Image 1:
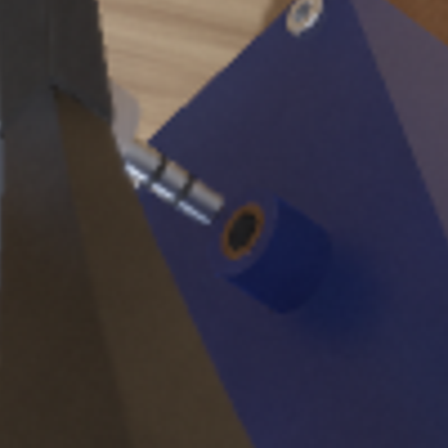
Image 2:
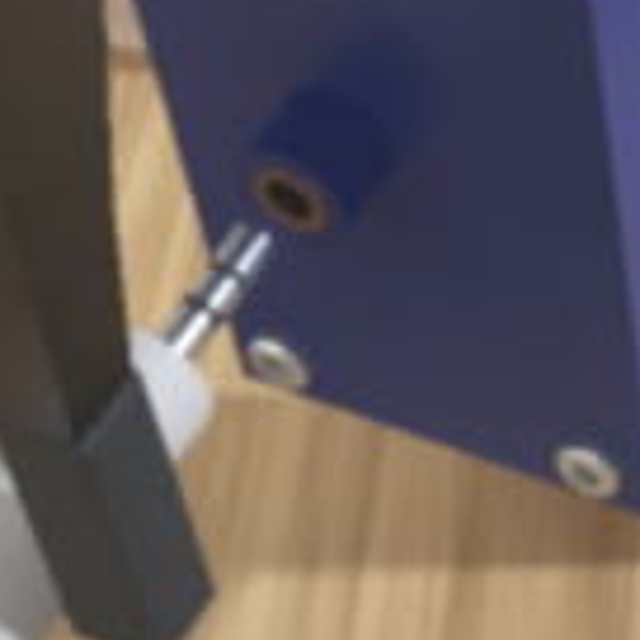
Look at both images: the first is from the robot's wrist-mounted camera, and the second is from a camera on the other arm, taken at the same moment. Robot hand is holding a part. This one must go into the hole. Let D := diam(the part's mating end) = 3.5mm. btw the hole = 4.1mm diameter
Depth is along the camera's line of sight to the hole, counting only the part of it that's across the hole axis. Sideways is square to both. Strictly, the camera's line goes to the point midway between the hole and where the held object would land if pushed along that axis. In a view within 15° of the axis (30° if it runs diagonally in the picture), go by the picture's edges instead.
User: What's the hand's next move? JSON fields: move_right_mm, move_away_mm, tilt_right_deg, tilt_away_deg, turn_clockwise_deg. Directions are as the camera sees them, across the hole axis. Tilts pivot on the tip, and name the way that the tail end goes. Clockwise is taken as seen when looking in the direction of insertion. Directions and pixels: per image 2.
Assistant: {"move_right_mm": 0.1, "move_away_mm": 0.0, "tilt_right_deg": 0, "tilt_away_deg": 0, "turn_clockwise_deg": 0}
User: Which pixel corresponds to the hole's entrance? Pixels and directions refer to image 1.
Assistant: [242, 231]
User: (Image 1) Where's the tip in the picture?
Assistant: [212, 210]
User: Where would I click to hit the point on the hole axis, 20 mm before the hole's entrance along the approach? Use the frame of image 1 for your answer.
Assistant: [91, 128]
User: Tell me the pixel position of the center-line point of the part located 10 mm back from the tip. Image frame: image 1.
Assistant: [137, 159]
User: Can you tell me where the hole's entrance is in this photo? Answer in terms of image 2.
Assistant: [289, 200]
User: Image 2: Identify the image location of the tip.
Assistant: [259, 237]
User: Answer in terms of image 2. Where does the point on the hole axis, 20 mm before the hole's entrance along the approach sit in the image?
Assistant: [140, 396]
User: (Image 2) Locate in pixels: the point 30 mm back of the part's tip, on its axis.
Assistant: [20, 548]
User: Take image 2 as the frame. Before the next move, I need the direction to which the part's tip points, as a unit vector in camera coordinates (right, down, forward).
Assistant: [0.43, -0.67, 0.60]
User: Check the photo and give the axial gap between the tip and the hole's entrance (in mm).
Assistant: 4.1 mm
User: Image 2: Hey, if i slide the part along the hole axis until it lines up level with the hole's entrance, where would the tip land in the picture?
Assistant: [288, 199]
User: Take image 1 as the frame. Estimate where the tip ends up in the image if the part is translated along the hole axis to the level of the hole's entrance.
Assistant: [243, 231]
